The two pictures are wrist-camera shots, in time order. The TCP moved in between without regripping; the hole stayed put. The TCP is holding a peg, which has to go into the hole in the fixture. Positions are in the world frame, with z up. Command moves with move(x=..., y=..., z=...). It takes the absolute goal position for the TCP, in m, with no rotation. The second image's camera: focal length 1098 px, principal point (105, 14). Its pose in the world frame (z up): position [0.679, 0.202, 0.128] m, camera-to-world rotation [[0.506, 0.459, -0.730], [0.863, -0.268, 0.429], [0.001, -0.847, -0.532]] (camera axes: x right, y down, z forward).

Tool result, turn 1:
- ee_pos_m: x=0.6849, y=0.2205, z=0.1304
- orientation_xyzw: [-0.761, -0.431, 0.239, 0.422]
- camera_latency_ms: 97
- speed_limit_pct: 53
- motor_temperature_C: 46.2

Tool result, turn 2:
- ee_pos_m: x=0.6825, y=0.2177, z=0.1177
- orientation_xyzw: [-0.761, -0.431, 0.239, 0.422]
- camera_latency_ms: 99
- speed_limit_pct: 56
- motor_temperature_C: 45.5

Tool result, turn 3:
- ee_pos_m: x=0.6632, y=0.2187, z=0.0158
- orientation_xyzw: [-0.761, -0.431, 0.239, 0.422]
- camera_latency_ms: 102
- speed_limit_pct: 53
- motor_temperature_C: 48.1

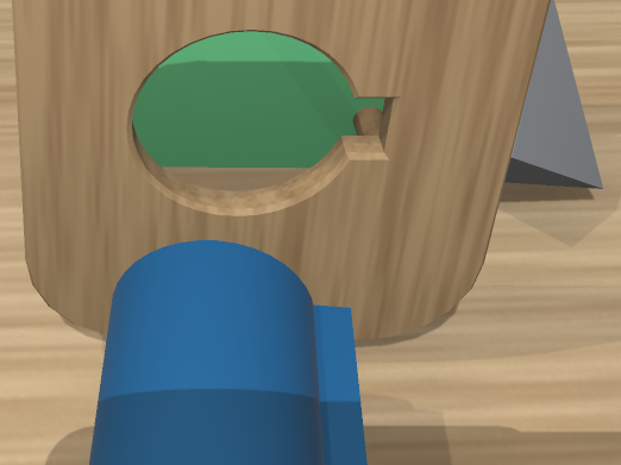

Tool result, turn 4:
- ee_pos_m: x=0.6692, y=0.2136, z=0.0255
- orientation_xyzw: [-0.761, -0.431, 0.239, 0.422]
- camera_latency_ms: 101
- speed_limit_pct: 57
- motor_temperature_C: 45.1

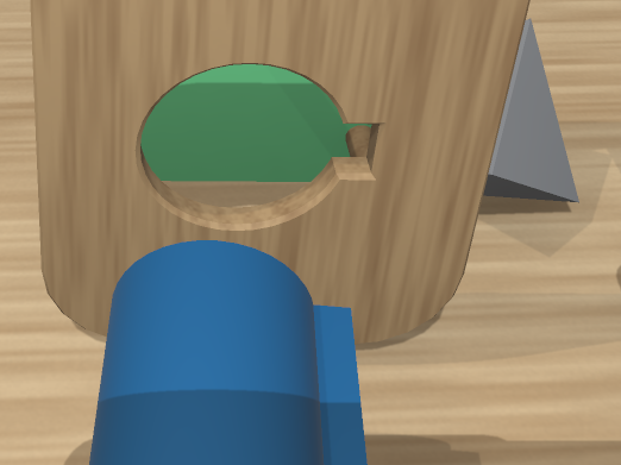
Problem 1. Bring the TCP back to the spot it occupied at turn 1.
move(x=0.6849, y=0.2205, z=0.1304)
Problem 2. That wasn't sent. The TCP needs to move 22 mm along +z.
move(x=0.6692, y=0.2136, z=0.0475)
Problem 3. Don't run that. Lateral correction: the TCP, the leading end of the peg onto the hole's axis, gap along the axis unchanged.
move(x=0.6715, y=0.2174, z=0.0373)
